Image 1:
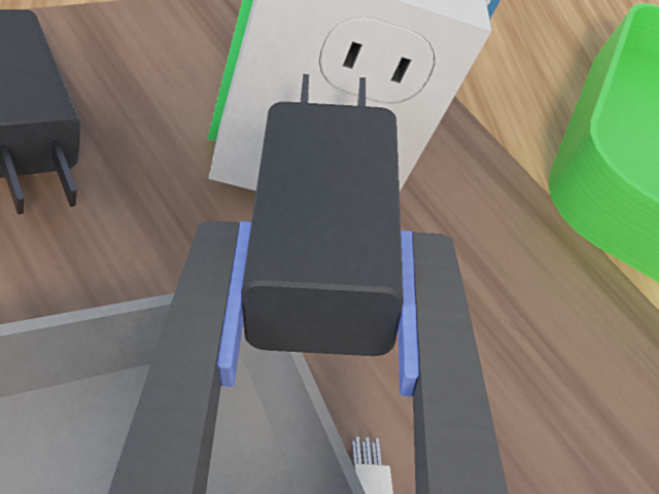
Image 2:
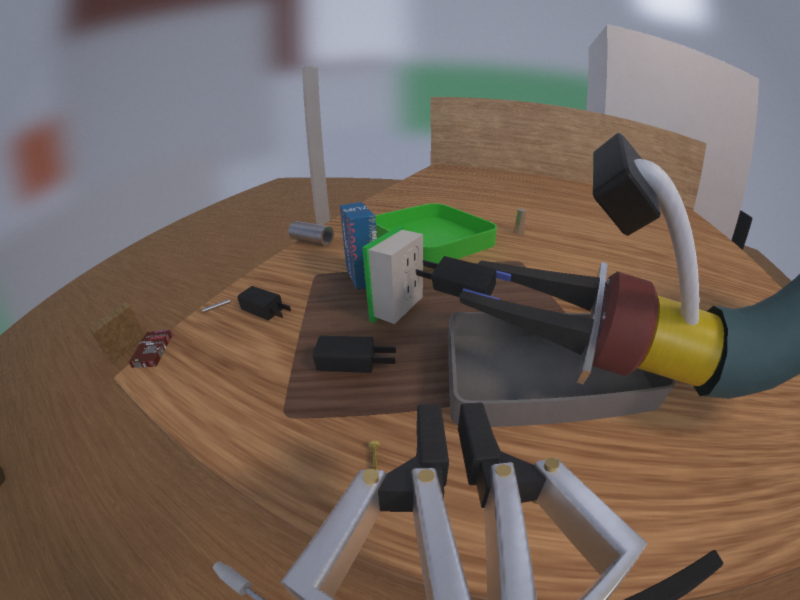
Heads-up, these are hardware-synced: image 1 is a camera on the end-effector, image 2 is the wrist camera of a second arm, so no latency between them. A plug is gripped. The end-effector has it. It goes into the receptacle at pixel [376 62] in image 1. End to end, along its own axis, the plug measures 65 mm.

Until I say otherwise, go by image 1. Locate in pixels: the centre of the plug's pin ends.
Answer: (333, 86)

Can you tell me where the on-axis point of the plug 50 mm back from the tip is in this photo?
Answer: (324, 253)

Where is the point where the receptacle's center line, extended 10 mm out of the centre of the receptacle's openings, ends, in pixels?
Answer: (377, 87)

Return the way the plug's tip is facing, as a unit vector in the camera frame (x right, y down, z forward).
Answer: [0.04, -0.76, 0.65]

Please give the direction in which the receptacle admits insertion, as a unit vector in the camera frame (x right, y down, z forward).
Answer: [0.04, -0.76, 0.65]

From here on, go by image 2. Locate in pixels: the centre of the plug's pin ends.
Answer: (419, 267)

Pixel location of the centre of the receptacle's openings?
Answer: (411, 259)

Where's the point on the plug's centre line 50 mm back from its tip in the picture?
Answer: (473, 282)

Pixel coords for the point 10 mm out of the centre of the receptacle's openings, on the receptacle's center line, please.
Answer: (420, 261)

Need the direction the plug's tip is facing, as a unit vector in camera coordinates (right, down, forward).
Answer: [-0.85, -0.26, 0.45]

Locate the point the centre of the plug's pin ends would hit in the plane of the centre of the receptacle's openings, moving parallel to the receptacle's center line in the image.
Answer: (405, 263)

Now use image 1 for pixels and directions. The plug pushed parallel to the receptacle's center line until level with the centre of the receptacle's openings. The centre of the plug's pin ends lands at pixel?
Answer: (335, 49)

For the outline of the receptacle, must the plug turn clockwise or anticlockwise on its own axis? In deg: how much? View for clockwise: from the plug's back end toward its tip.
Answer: Clockwise, 16 degrees

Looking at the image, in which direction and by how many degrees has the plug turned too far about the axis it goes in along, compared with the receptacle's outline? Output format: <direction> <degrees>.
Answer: counterclockwise 16

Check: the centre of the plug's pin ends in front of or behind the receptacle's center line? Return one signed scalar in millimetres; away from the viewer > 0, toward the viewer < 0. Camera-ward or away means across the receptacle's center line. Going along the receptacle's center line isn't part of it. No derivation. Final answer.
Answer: -3.7

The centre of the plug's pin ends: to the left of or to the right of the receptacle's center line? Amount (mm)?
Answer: Left, 10.0 mm

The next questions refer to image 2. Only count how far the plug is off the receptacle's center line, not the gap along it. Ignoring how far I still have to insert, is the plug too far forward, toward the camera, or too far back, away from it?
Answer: It's too far forward.

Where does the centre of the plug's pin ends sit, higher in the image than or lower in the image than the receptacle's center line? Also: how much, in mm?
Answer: Lower, 5.1 mm

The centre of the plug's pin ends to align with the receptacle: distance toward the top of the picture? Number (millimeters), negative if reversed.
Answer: 5.1
